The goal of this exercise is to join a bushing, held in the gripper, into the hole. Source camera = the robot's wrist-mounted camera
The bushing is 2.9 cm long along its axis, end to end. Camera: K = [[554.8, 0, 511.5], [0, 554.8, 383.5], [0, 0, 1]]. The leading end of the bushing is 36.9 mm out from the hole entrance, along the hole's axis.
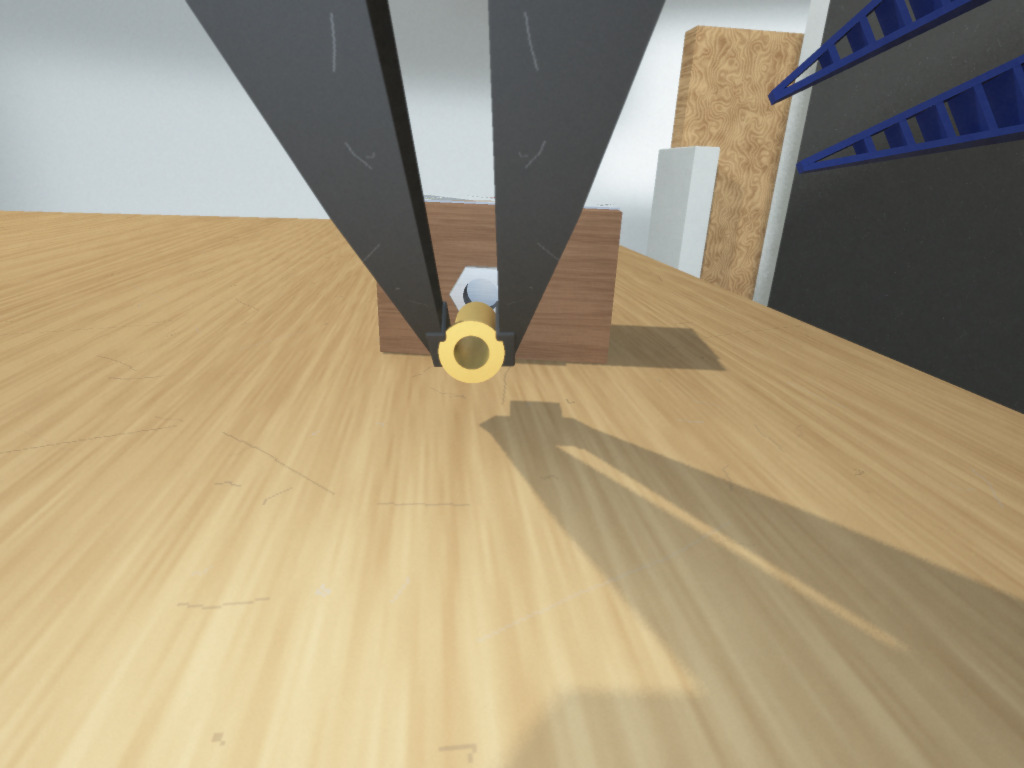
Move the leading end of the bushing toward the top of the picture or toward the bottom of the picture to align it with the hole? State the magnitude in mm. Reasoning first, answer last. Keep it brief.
Tip at (476, 321), hole at (480, 296)
Gap along the axis ≈ 36.9 mm
Pushed straight in, it lands at (488, 296)
Its miss has a component of 0.4 px toward the bottom of the picture
Scale that way ≈ 2.64 px/mm
Offset = 0.4 / 2.64 = 0.2 mm
Answer: 0.2 mm up
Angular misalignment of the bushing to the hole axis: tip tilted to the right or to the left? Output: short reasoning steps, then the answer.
Tip at (476, 321)
20 mm back along its center line: (473, 341)
If it were straight, that would be at (468, 339)
The difference has a component of 4.9 px to the right
At about 3.56 px/mm, that's 4.9 / 3.56 = 1.4 mm
Its back end leans asin(1.4 / 20) = 4° that way, so its tip points to the left
Answer: Left
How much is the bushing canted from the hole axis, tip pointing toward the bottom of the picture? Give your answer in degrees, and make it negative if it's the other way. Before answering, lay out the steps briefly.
Tip at (476, 321)
20 mm back along its center line: (473, 341)
If it were straight, that would be at (468, 339)
The difference has a component of 2.1 px toward the bottom of the picture
At about 3.44 px/mm, that's 2.1 / 3.44 = 0.6 mm
Its back end leans asin(0.6 / 20) = 2° that way, so its tip points toward the top of the picture
Answer: -2
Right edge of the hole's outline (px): (498, 296)
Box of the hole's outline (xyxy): [463, 278, 498, 313]
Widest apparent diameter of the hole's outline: 36 px
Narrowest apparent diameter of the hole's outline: 35 px
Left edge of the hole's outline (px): (463, 296)
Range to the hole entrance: 21.1 cm
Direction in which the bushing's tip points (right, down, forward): [-0.01, -0.39, 0.92]
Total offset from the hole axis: 2.8 mm
